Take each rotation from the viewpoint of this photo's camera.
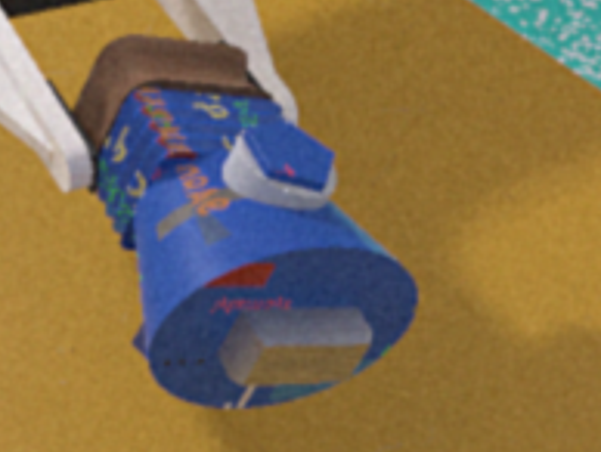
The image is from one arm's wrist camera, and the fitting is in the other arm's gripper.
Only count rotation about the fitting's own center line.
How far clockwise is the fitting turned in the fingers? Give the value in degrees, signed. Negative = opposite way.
19
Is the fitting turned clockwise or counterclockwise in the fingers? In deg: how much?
clockwise, 19 degrees
